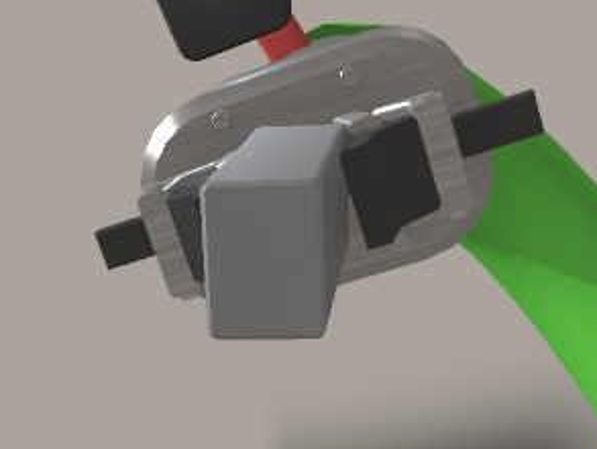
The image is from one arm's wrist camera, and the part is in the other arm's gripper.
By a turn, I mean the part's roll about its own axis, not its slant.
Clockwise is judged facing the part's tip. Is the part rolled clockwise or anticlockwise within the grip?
clockwise

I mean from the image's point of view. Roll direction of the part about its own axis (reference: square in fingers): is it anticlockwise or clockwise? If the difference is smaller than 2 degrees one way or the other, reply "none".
clockwise

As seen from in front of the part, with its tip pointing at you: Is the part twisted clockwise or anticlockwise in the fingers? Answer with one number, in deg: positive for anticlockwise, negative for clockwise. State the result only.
-16
